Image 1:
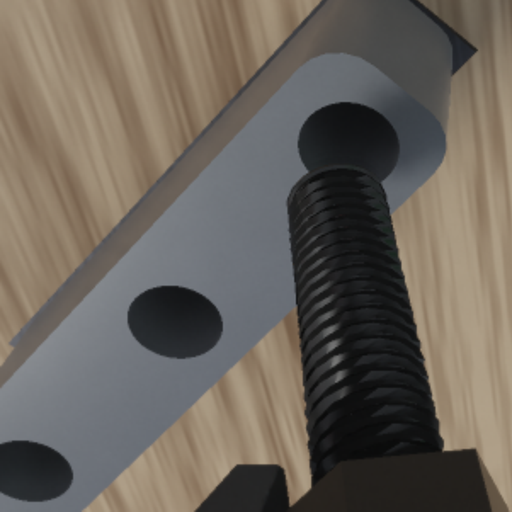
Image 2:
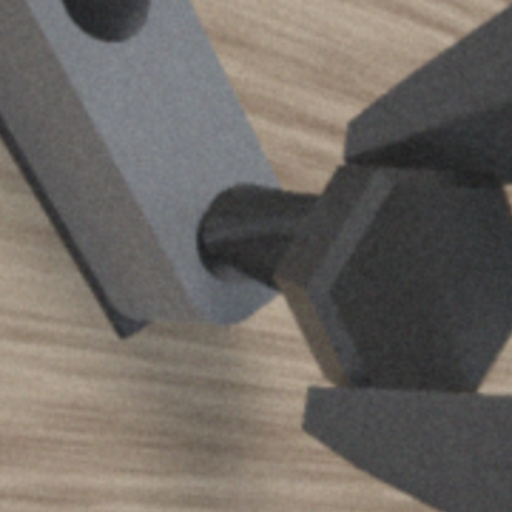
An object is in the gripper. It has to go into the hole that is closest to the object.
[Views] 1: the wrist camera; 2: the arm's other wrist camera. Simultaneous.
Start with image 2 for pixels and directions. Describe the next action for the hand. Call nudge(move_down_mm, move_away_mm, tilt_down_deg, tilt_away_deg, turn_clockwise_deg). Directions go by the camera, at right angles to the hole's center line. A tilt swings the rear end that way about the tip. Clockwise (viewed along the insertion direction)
nudge(2.6, 3.6, -8, 14, 0)
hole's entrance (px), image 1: (349, 147)
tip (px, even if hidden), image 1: (336, 198)
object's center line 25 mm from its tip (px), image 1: (355, 313)
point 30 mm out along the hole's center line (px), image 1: (319, 249)
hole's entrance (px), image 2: (234, 241)
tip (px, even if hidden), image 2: (242, 226)
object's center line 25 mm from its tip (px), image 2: (291, 242)
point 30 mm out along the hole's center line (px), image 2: (327, 231)
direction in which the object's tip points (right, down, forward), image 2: [-0.31, -0.20, 0.93]
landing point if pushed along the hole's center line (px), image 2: (217, 229)
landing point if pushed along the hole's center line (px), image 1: (345, 169)
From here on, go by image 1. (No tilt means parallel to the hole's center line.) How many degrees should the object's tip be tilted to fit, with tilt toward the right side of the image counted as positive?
16°
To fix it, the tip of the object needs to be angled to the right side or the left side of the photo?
It needs to be angled to the right side.
